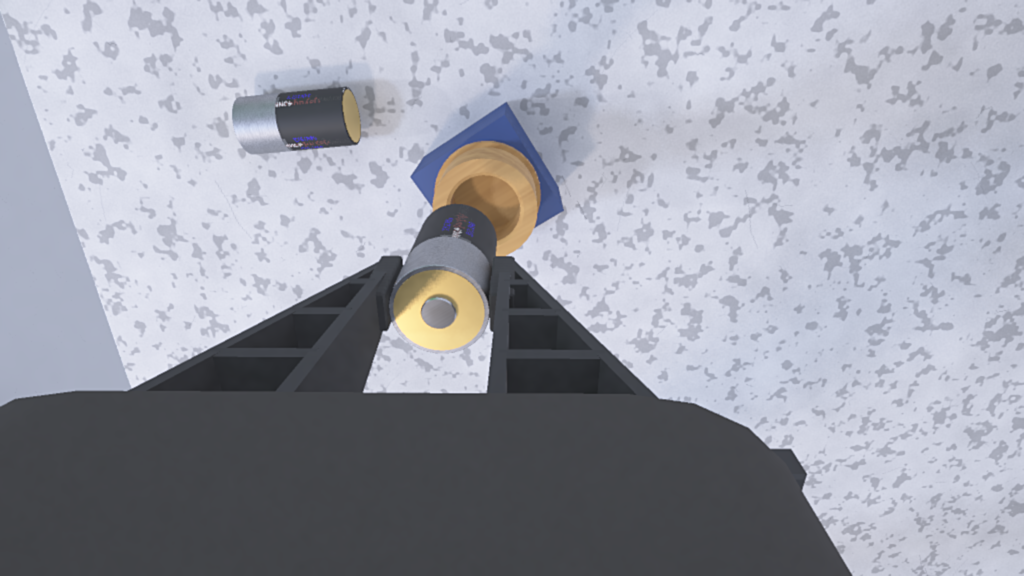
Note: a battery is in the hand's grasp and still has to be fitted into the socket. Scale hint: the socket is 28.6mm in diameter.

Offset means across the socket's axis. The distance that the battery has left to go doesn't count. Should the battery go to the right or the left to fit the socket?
It should go to the right.
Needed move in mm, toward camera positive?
-1.1 mm
